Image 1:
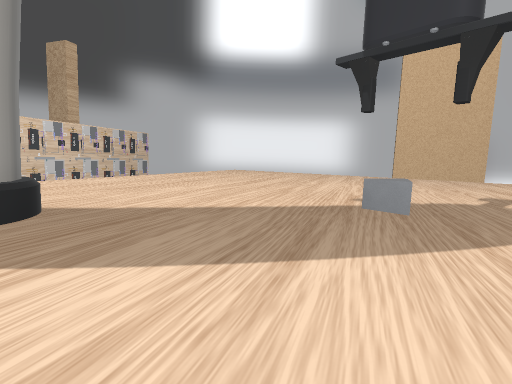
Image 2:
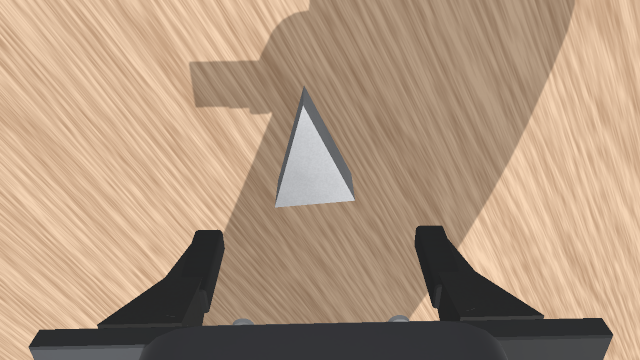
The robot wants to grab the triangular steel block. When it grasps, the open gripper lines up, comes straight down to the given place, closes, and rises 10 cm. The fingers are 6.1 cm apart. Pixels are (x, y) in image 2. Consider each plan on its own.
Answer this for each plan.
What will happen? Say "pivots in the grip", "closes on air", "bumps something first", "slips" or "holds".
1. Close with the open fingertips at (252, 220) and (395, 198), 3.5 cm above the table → closes on air
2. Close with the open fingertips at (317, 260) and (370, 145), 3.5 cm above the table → closes on air
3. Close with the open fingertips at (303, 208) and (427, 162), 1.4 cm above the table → slips
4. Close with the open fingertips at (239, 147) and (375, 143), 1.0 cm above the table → holds
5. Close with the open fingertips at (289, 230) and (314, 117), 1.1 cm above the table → bumps something first
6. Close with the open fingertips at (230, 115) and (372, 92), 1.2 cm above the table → holds
